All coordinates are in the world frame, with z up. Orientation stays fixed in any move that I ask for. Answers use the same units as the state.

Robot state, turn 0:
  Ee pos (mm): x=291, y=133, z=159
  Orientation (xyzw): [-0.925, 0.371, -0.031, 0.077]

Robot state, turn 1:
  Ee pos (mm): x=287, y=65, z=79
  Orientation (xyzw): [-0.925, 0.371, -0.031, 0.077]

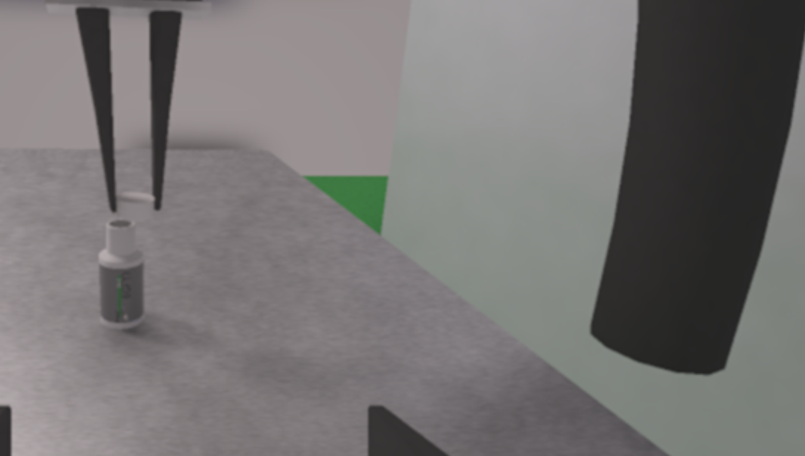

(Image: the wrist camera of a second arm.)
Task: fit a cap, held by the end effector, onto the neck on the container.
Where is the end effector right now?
x=287, y=65, z=79

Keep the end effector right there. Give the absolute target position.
x=287, y=65, z=79
